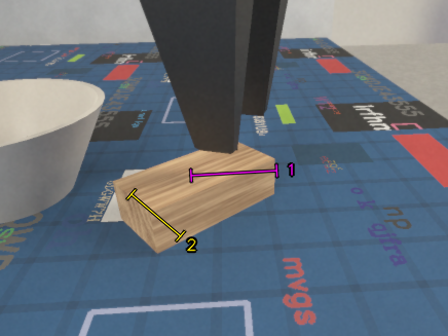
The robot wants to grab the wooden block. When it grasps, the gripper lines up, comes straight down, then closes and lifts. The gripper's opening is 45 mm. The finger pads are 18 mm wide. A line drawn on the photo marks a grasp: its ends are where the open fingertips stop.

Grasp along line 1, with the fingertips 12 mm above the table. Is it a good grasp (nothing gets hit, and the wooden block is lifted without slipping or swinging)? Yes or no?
No
